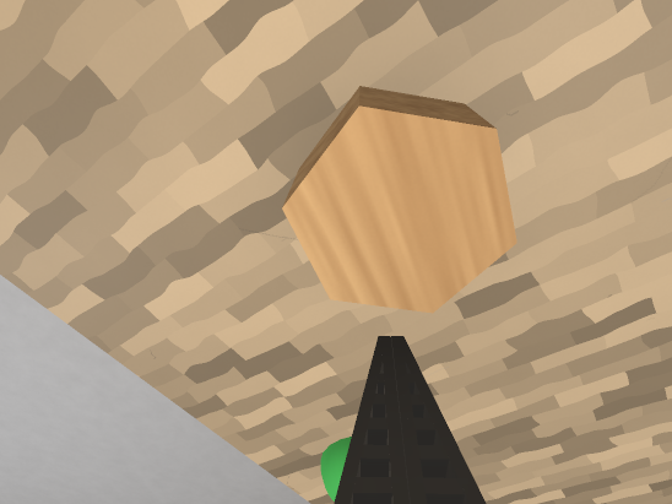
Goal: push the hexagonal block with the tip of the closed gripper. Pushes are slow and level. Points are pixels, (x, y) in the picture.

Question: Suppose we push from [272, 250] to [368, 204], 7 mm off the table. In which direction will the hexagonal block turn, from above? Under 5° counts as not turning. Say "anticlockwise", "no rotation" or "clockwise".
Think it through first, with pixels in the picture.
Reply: In the picture, it goes mostly right.
The center of mass is at [397, 201]. Projected to the push's height, it's at [394, 190].
The push's line passes through the center of mass.
Pushing right, through the center of mass, slides it with almost no turn.
Answer: no rotation
